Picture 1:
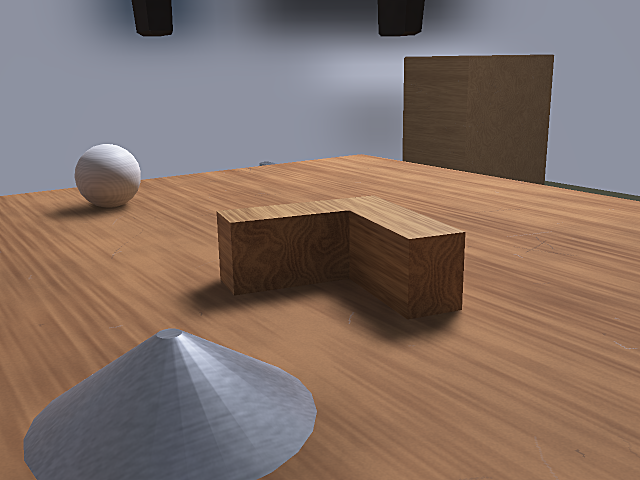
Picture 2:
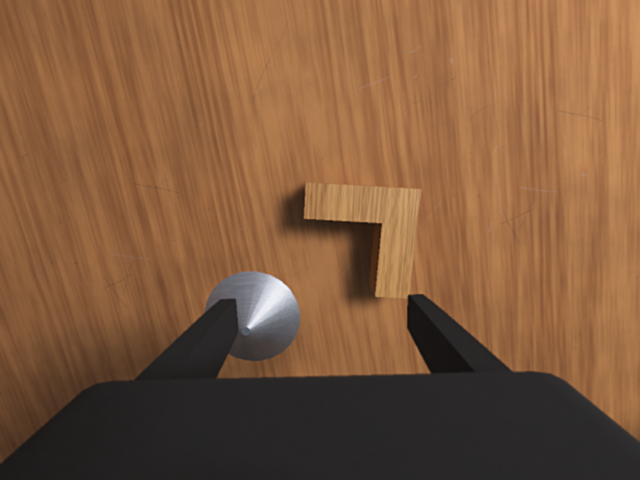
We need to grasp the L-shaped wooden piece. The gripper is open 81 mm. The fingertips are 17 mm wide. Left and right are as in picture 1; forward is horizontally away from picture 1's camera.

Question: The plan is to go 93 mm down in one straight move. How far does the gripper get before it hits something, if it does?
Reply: About 70 mm
